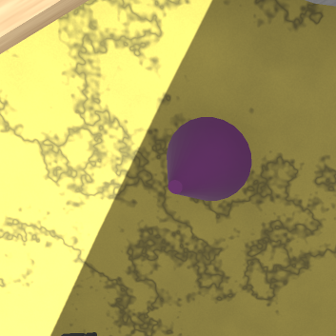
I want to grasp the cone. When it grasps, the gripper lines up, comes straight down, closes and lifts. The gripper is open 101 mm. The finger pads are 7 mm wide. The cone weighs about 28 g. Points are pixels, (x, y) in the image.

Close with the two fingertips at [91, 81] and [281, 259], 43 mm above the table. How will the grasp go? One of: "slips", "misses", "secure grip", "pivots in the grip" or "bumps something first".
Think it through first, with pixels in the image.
Way in: clear.
The fingers overlap it by 17 mm from their tips.
Width at the pads: 14 mm
Once gripped, the pads press on it about 15° from head-on.
Weight: about 28 g
Center of mass: [201, 165], 2 mm horizontally from the middle of where it's gripped
The pads can hold that.
Answer: secure grip
